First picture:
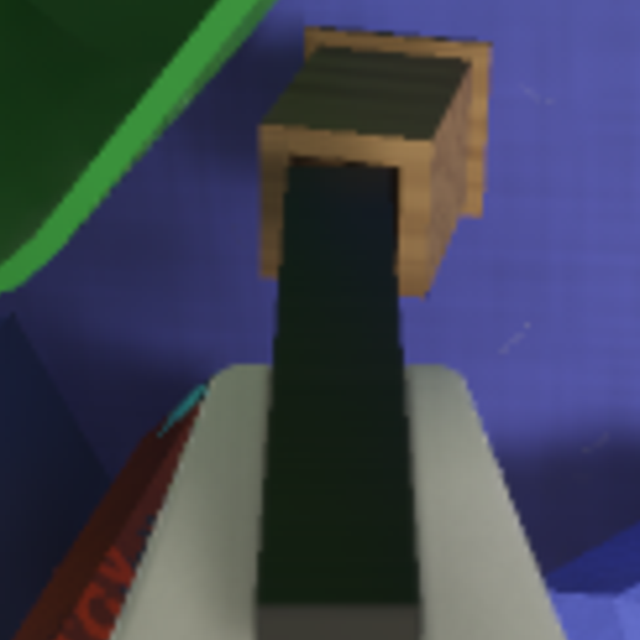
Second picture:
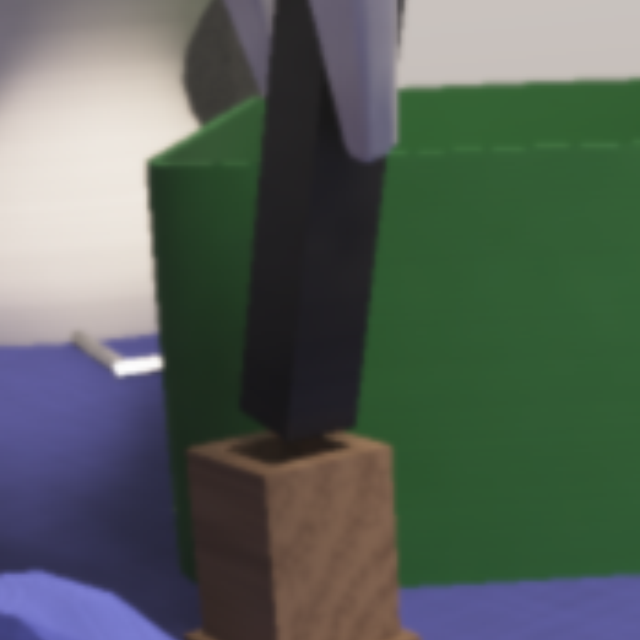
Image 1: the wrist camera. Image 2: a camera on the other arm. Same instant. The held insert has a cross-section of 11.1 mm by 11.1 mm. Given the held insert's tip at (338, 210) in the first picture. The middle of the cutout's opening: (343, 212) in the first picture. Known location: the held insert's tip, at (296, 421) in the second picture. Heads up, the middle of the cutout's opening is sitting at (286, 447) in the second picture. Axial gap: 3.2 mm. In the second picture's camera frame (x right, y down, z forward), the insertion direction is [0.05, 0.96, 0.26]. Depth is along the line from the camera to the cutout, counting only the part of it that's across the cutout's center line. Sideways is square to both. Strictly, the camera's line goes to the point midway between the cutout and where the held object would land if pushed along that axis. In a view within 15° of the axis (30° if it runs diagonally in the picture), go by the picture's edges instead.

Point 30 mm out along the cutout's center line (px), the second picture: (271, 220)
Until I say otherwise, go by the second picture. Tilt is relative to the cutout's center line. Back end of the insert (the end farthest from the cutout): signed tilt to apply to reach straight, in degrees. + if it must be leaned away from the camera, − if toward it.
11°
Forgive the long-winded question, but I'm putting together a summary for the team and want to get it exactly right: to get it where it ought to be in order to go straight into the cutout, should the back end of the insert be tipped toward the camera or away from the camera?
Away
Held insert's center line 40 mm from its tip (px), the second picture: (326, 126)
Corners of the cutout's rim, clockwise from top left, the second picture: (221, 448), (299, 430), (353, 446), (273, 465)
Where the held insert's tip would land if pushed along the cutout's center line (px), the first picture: (344, 198)
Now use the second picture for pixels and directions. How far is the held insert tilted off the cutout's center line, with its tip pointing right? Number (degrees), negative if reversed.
-9
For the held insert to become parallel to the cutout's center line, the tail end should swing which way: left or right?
Left
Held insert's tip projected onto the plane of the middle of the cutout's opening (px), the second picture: (298, 444)
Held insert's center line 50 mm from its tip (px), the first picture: (338, 459)
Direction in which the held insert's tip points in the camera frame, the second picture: [-0.11, 0.90, 0.43]
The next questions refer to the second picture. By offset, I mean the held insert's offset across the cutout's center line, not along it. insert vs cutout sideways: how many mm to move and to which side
2 mm, left
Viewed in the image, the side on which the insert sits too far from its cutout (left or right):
Right
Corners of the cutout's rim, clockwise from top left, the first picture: (289, 155), (399, 167), (396, 267), (289, 254)
